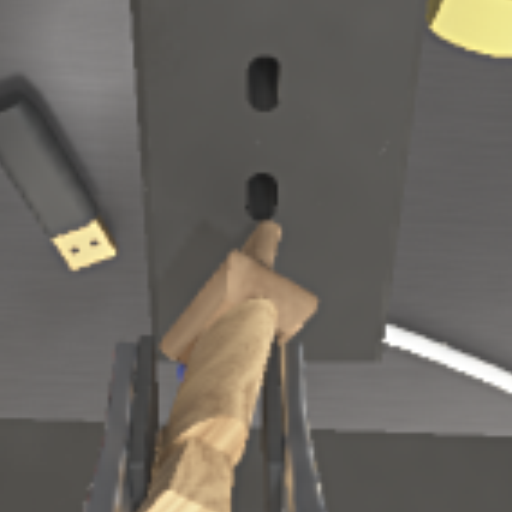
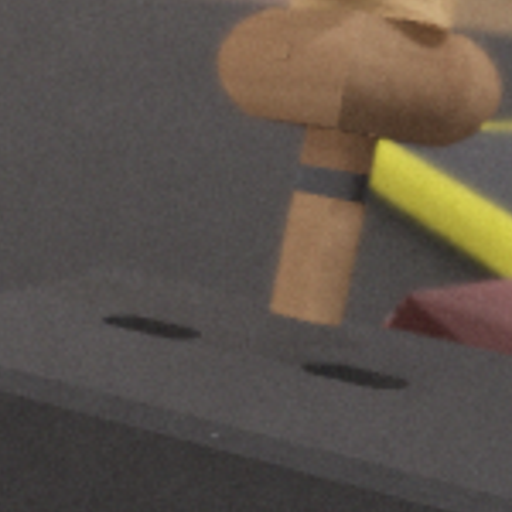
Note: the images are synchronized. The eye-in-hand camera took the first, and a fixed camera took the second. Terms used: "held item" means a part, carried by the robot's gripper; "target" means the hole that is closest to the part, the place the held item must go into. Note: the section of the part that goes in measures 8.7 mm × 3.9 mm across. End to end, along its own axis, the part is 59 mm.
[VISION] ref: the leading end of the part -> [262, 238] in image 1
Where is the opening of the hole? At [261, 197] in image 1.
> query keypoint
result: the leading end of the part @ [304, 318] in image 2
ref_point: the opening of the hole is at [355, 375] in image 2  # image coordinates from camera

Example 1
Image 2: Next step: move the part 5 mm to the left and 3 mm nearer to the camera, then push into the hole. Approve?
No. That move goes the wrong way. Swing the part's rear end 6° to the left and 11° nearer to the camera, pivoting on its tip. Twist it 29° anticlockwise, as seen from its rear end. Move the part 5 mm to the right and 3 mm nearer to the camera. Then guide it straight in.
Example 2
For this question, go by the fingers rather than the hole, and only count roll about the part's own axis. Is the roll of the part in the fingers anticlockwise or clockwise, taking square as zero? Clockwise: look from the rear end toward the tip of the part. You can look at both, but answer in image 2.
clockwise
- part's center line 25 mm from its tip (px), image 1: [231, 342]
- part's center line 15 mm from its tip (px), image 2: [340, 146]
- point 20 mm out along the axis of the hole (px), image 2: [380, 143]
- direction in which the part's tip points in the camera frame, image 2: [-0.19, 0.97, 0.13]
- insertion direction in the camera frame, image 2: [-0.06, 0.95, 0.30]
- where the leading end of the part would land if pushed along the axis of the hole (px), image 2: [300, 363]
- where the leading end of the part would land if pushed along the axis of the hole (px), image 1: [261, 223]
